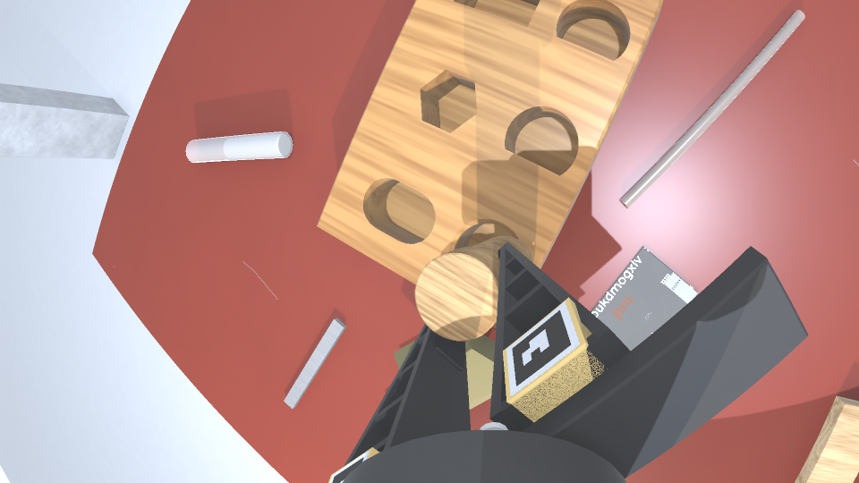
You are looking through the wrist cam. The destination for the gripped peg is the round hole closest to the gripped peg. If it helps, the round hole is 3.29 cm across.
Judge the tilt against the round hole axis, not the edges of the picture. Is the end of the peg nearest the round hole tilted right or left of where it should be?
right

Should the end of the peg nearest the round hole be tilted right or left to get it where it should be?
left

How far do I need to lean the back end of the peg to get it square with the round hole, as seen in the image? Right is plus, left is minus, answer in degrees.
2°

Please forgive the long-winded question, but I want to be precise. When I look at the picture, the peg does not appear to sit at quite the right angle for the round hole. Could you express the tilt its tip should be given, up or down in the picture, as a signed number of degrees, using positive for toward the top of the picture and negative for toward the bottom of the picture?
-2°

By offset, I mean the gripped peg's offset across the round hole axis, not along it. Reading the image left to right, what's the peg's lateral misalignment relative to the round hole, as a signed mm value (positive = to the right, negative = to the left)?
+9.6 mm

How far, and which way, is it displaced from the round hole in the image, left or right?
9.6 mm right

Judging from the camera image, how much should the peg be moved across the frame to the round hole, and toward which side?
9.6 mm toward the left

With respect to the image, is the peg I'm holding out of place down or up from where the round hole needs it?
down

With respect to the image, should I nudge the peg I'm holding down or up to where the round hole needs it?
up
